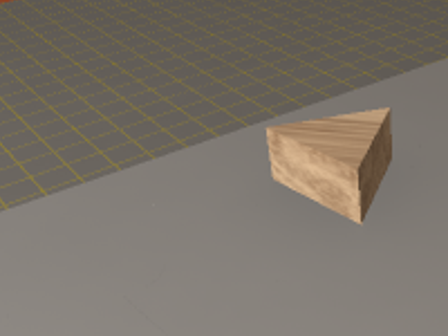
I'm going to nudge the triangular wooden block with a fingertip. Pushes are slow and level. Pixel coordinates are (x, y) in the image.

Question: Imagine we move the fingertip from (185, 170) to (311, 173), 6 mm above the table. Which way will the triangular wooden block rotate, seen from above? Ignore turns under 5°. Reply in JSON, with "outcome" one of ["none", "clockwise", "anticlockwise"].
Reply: {"outcome": "clockwise"}
